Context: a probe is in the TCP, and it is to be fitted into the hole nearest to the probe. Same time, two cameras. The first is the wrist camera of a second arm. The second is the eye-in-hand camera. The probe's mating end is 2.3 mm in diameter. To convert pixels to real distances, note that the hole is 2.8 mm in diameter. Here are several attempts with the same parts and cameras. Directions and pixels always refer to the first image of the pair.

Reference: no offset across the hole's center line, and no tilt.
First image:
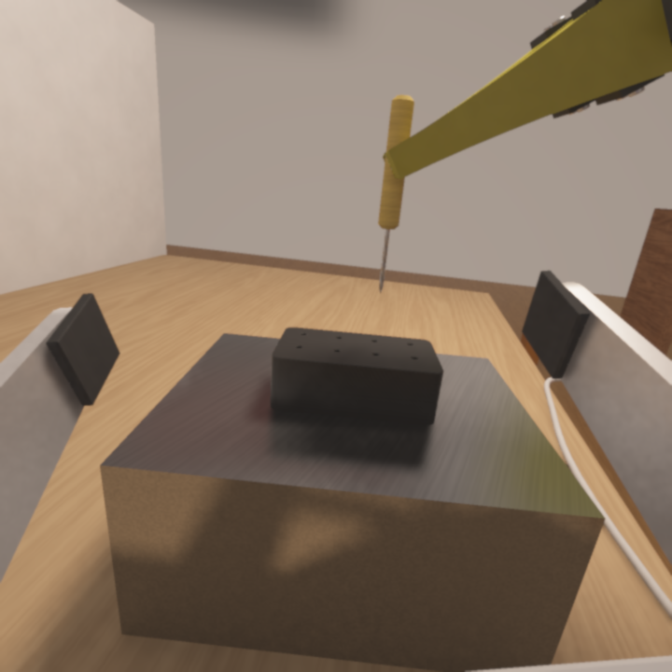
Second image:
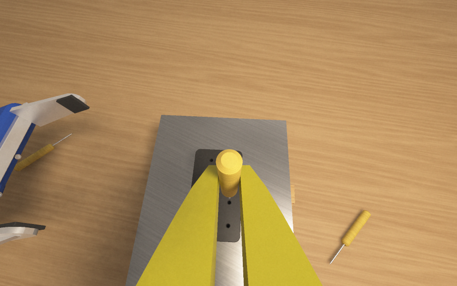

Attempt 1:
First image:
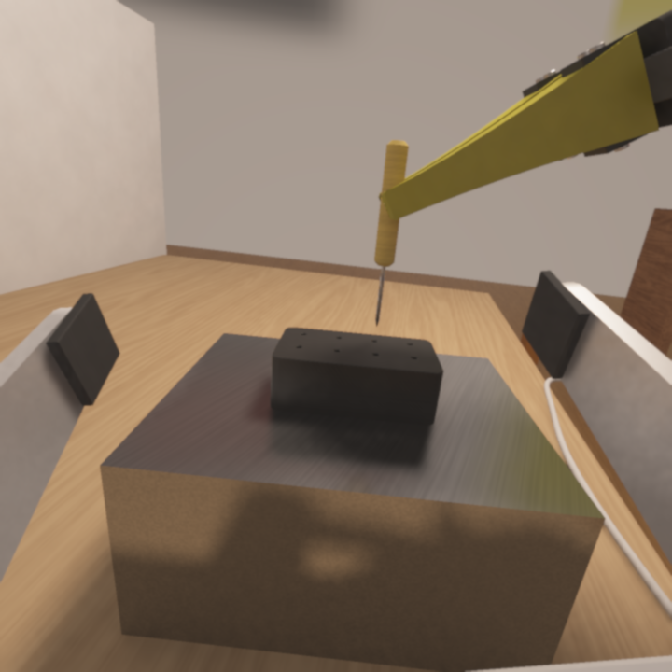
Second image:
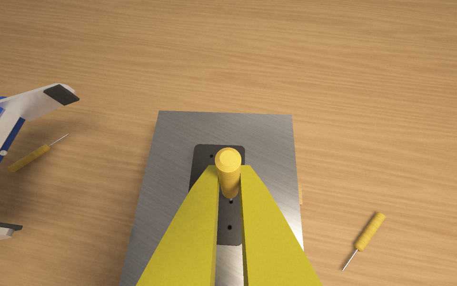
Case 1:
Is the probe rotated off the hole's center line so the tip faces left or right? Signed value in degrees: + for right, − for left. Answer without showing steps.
0

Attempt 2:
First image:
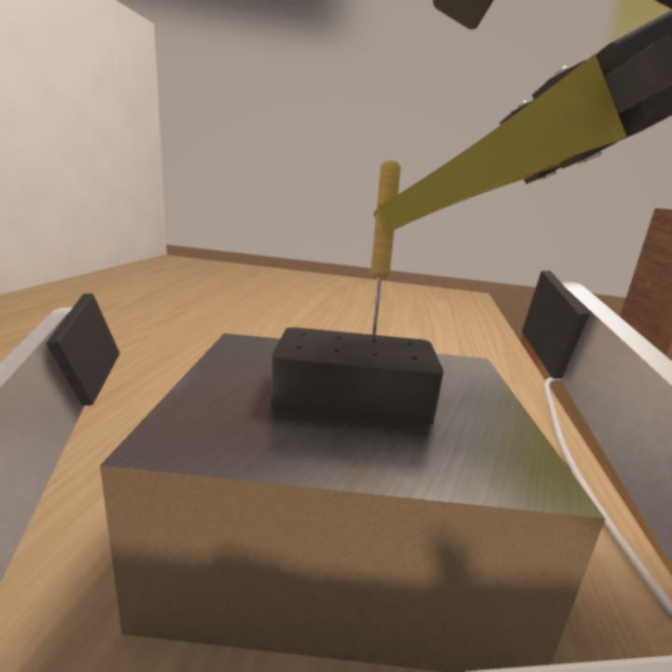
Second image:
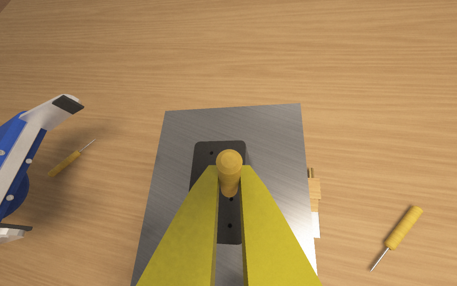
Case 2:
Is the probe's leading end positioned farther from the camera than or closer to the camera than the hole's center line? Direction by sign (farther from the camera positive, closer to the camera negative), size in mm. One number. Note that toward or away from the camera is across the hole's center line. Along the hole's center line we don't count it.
-1.1
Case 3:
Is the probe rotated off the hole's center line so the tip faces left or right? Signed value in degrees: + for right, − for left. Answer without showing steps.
+1
